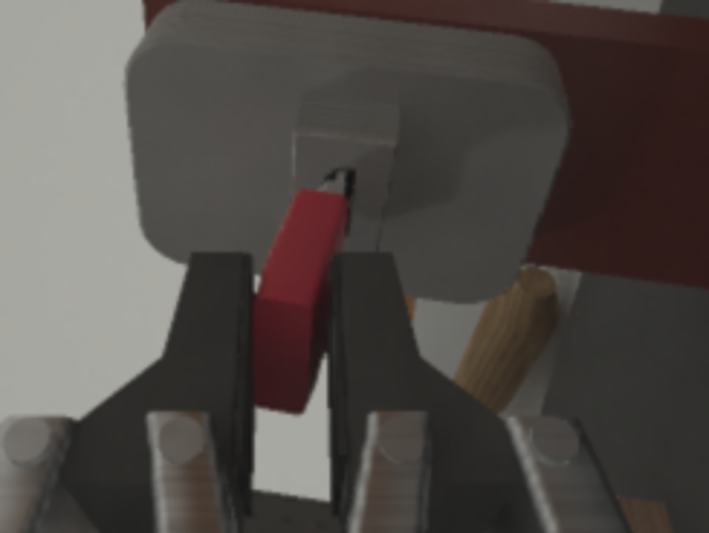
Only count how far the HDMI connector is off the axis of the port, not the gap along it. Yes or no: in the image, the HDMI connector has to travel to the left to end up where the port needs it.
No
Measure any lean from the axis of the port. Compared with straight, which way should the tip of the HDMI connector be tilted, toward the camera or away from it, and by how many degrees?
Toward the camera, 9°
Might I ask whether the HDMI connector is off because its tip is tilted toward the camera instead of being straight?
No
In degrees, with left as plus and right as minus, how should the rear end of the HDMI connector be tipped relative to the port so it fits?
-5°
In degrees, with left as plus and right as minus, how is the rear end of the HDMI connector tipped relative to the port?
+5°
